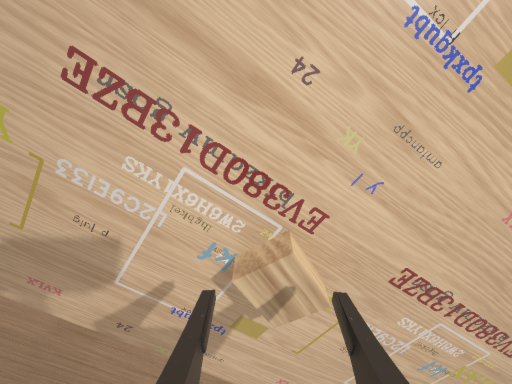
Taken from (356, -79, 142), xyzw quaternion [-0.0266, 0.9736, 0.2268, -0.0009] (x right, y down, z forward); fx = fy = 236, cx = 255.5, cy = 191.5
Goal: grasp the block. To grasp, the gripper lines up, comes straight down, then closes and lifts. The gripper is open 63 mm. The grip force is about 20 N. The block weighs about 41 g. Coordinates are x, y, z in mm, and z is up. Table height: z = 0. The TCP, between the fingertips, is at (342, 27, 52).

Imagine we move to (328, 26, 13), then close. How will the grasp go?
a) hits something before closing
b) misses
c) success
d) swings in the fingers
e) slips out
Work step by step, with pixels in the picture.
Open fingertips: (245, 247) and (336, 248)
Their height above the table: 13 mm
Way in: clear.
The fingers overlap it by 12 mm from their tips.
They meet a corner or a slope.
That's too steep for friction to hold.
Answer: e

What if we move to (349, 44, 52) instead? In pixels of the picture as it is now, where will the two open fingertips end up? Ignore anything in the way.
(203, 315) and (313, 316)
